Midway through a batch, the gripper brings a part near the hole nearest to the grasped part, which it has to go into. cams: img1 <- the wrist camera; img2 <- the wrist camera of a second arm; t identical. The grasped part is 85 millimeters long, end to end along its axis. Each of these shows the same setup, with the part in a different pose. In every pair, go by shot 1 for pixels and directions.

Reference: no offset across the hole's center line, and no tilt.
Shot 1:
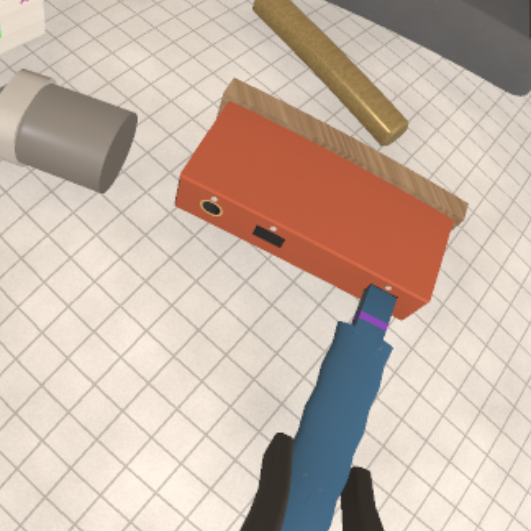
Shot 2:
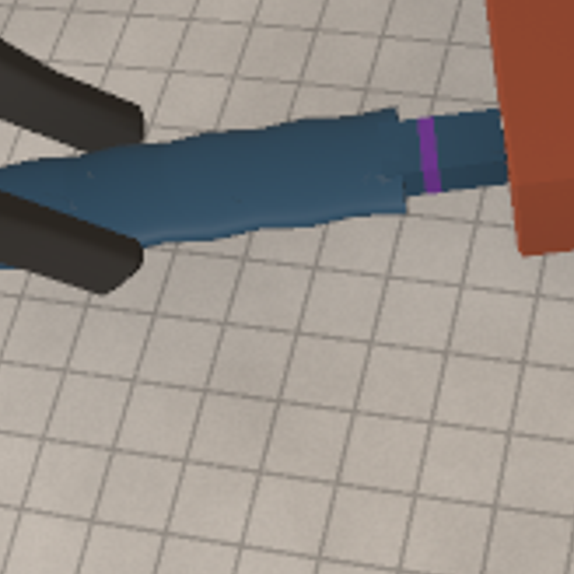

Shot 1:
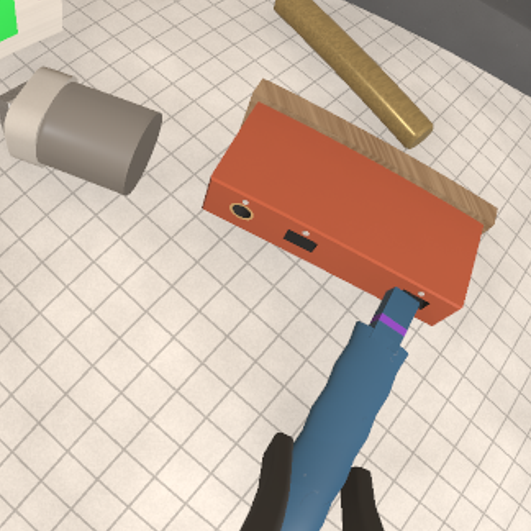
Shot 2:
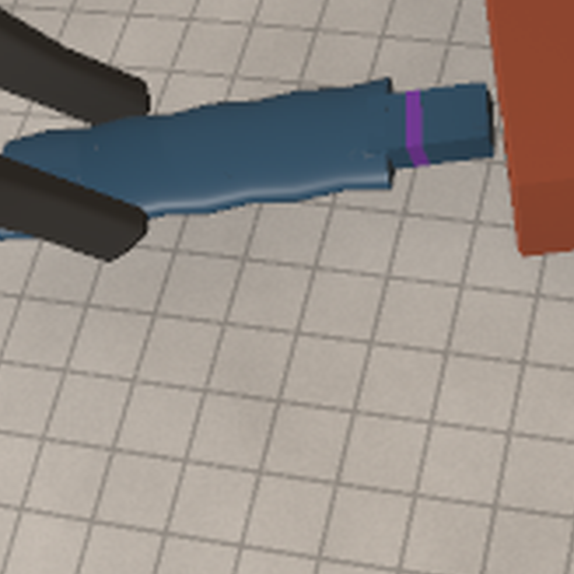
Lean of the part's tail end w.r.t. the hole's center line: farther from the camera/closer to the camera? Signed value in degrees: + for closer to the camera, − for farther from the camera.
-5
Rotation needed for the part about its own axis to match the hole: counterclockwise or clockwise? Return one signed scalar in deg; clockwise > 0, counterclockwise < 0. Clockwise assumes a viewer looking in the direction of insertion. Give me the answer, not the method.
-5
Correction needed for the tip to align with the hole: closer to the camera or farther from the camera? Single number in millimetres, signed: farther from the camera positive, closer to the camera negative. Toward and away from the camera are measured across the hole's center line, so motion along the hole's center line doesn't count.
3.3
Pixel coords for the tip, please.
[403, 296]
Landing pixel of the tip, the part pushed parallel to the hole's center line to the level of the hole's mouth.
[404, 292]
